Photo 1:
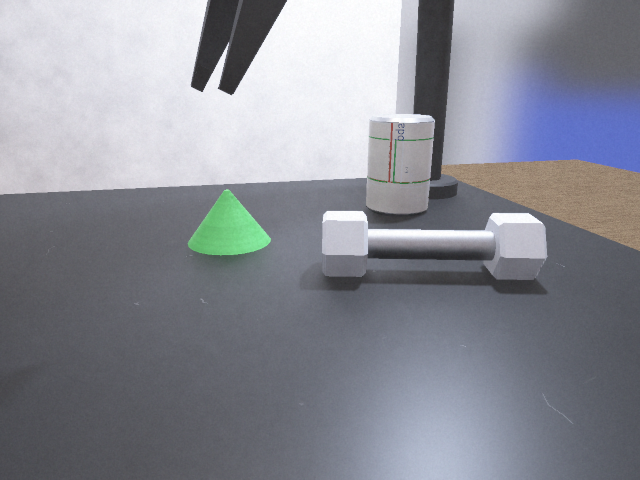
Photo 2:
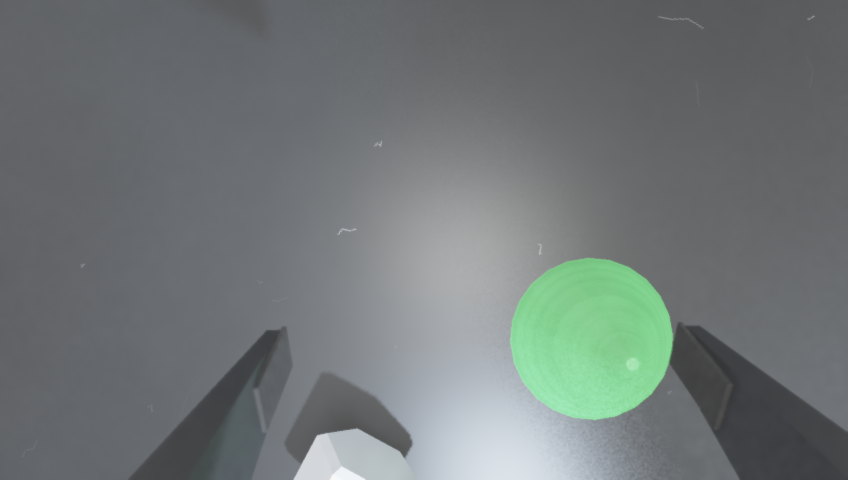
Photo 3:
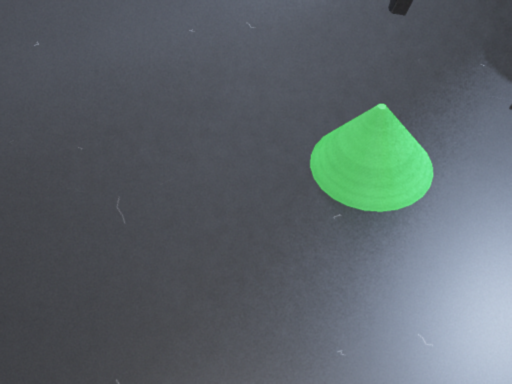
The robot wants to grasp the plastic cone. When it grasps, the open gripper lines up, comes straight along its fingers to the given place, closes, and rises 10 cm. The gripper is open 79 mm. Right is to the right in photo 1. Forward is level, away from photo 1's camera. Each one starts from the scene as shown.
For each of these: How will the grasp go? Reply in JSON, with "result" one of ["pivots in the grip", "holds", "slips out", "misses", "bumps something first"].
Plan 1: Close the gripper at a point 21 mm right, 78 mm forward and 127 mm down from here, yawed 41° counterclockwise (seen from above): {"result": "bumps something first"}
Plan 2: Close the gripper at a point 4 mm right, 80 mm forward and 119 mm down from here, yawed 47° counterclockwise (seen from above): {"result": "slips out"}
